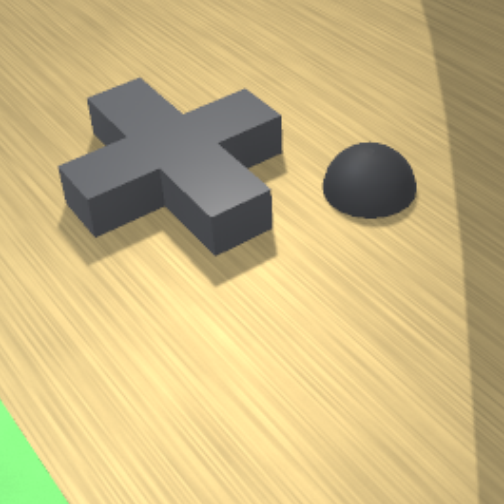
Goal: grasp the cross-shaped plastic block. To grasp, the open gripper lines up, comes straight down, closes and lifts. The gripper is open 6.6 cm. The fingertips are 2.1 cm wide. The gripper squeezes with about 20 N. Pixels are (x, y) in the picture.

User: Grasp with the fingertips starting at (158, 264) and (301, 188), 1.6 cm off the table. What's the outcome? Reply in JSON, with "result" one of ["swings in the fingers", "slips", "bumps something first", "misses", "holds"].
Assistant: {"result": "holds"}
